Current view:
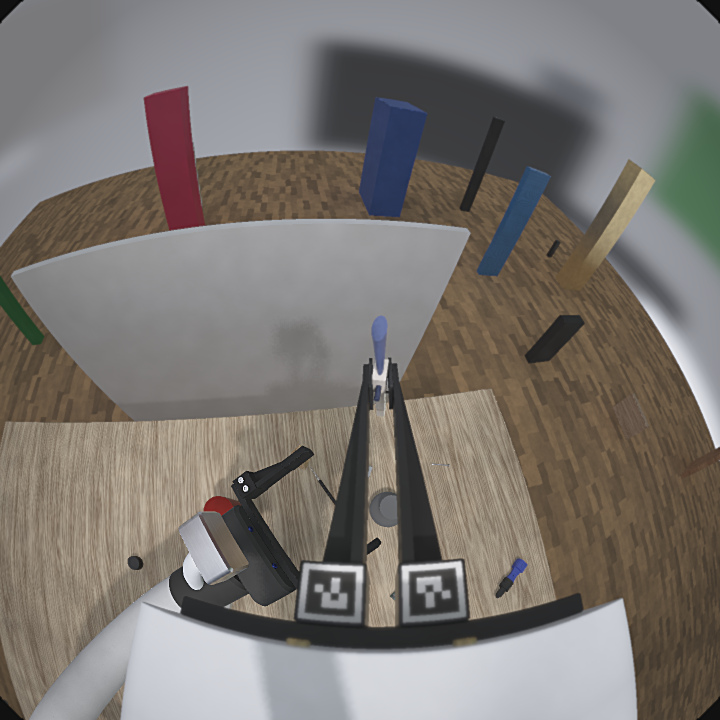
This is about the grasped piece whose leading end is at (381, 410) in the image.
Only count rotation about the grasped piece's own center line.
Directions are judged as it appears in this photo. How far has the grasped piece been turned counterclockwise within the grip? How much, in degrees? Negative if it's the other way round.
-9
